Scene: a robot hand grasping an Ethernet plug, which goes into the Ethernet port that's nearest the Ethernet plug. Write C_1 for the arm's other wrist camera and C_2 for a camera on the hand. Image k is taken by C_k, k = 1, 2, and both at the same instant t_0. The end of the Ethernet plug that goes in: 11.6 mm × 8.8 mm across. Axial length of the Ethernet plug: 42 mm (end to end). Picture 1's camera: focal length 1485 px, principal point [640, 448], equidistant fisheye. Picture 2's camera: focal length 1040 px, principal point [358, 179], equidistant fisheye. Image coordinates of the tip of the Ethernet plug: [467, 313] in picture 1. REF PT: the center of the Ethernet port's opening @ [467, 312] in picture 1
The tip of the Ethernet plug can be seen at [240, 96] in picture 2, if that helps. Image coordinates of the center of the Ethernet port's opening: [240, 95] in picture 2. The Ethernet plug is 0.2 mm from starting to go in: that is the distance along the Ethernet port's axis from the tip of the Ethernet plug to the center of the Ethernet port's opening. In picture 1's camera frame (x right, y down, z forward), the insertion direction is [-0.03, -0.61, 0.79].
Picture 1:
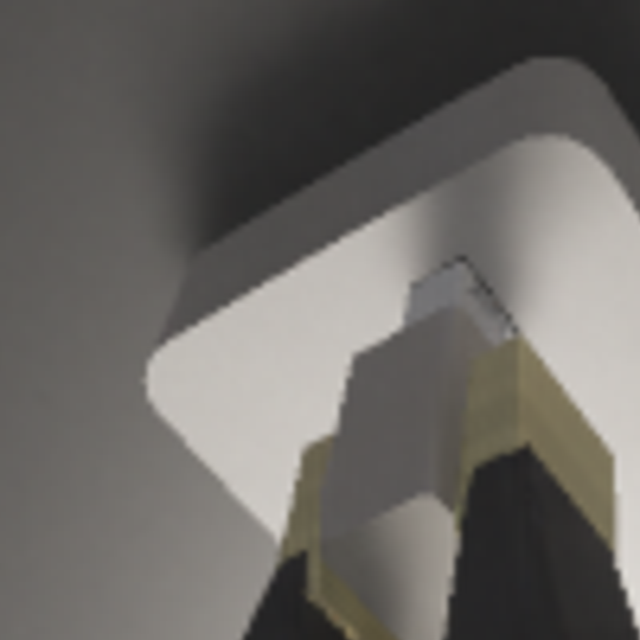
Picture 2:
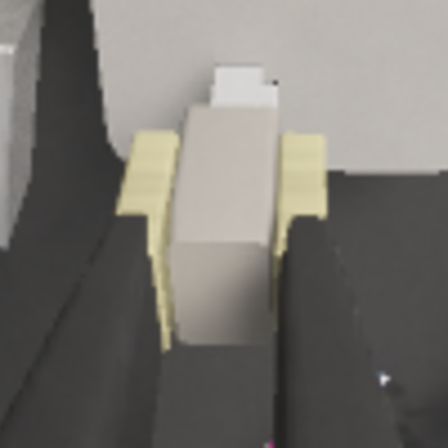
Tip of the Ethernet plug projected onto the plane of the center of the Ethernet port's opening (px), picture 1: [467, 312]
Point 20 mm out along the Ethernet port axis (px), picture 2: [231, 177]
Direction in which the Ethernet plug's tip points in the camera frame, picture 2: [-0.04, -0.62, 0.78]
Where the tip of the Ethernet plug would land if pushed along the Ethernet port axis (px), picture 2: [240, 96]
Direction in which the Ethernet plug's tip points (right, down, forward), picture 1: [-0.02, -0.61, 0.80]

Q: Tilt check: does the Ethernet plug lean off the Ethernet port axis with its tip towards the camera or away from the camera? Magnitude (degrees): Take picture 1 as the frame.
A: Away, 0.3°

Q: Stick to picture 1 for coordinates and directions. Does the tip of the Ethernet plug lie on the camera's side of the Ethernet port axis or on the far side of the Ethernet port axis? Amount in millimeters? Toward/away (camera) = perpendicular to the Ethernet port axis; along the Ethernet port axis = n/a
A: Camera's side, 0.1 mm
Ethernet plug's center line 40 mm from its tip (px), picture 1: [433, 571]
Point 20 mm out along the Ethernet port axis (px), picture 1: [454, 427]

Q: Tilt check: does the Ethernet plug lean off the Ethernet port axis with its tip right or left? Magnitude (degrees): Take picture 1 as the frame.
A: Right, 0.6°

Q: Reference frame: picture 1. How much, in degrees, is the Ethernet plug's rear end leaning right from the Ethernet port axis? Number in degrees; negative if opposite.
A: -0.6
